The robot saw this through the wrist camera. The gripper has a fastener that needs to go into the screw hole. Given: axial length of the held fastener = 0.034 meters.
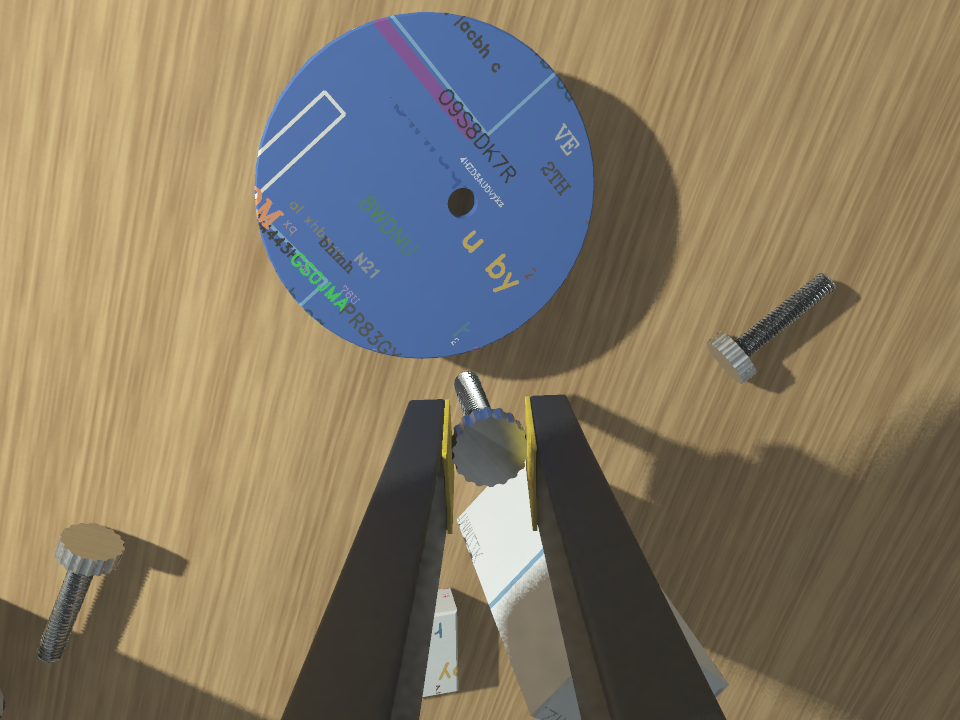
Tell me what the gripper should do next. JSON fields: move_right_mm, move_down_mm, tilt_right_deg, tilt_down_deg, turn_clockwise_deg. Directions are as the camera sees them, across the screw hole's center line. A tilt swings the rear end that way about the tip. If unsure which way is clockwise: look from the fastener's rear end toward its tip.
{"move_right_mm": -0.2, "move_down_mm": -39.6, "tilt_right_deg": 5, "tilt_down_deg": 2, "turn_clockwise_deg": 0}
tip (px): (466, 382)
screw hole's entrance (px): (462, 203)
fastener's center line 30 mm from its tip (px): (487, 442)
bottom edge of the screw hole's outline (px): (462, 218)
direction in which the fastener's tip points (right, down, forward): [-0.14, -0.35, 0.93]
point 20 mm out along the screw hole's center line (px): (485, 223)
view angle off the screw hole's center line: 16 degrees
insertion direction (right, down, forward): [-0.23, -0.36, 0.90]
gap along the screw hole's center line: 2 mm
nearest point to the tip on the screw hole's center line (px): (464, 205)
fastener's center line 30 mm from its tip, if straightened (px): (501, 445)
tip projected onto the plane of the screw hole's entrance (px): (464, 379)
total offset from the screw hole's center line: 40 mm
